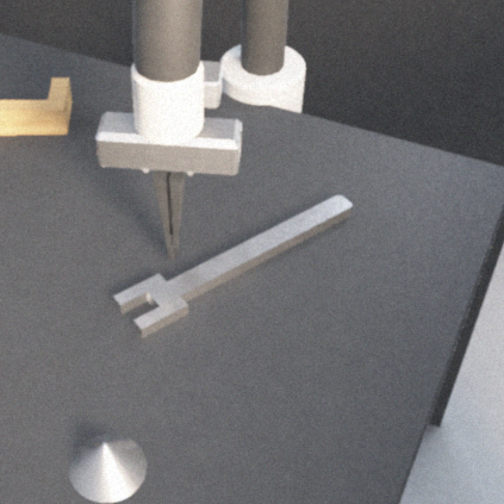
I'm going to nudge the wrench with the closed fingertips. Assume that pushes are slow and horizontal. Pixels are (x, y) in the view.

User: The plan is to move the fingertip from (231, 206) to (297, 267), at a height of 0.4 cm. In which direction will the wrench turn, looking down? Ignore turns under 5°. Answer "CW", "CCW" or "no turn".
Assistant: CW
